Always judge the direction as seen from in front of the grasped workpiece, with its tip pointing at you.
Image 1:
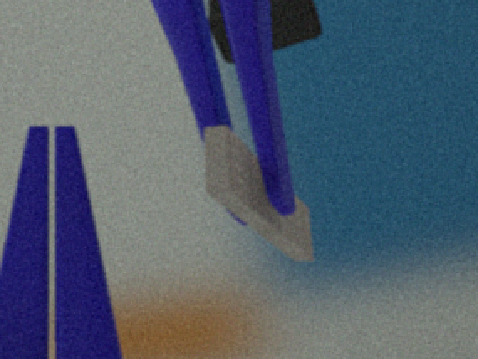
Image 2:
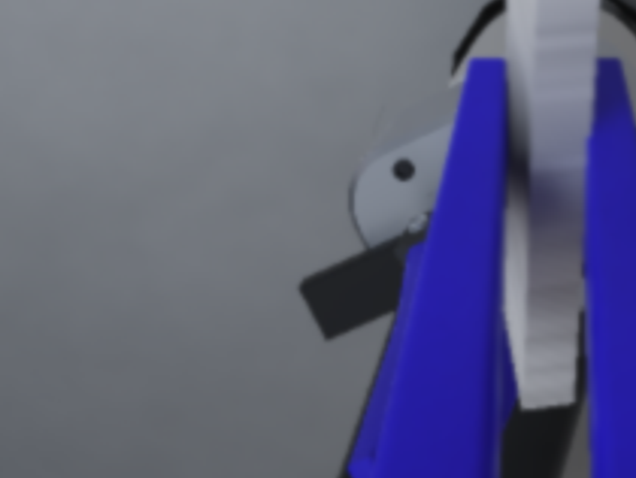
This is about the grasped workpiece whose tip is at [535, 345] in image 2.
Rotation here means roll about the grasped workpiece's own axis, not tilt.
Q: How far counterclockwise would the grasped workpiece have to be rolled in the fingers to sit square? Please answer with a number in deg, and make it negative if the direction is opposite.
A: 10
